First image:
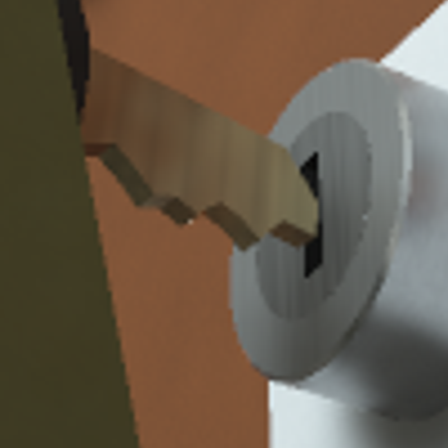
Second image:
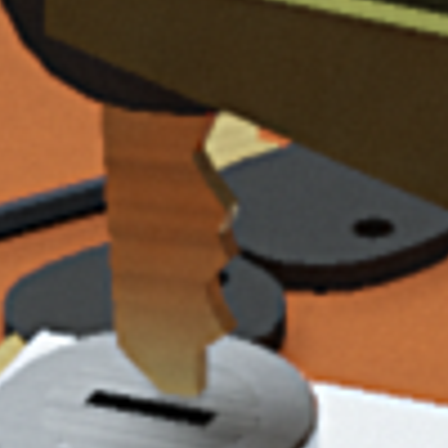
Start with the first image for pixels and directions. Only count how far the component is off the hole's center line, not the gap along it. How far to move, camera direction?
2.2 mm away from the camera.
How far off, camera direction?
2.2 mm too close to the camera.
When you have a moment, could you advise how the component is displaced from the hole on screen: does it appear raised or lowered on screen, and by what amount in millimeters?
Lowered, 0.9 mm
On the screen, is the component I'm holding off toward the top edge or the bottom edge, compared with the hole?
bottom
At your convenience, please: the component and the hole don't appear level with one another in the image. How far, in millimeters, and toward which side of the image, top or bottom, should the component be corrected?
Toward the top, 0.9 mm
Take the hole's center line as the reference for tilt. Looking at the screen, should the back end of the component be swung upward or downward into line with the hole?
downward
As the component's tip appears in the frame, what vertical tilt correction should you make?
Tip tilted up
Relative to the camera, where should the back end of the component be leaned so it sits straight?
Away from the camera
